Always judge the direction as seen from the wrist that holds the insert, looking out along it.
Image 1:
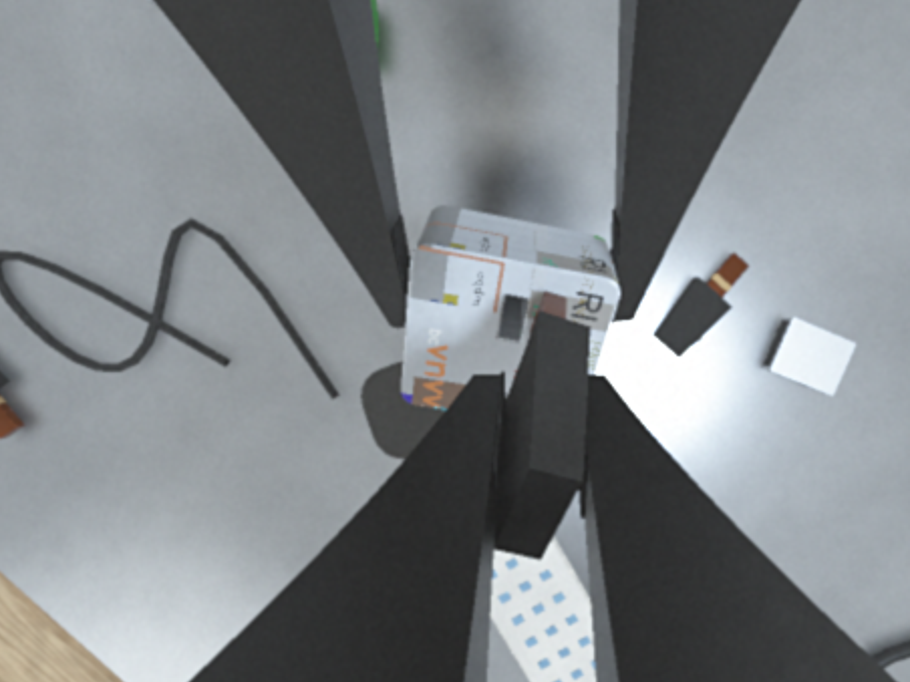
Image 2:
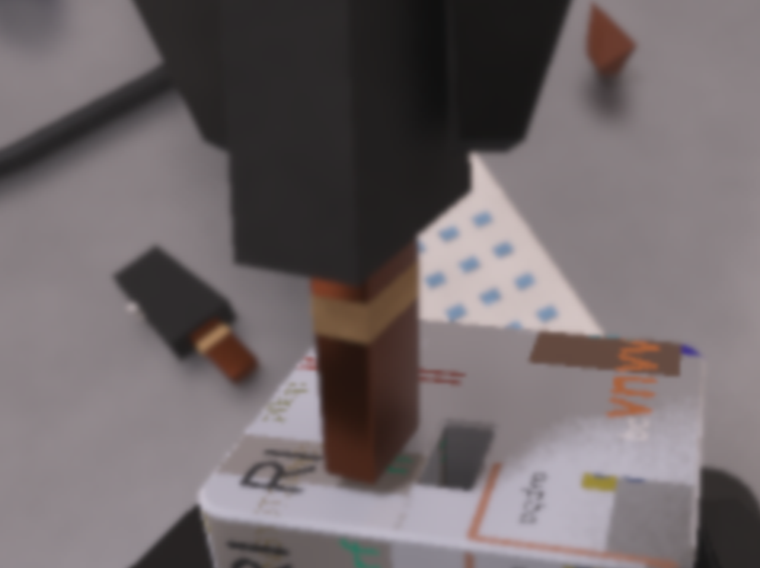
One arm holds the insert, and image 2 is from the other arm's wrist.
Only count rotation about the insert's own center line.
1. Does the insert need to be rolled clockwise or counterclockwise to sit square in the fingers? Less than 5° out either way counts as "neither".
Counterclockwise
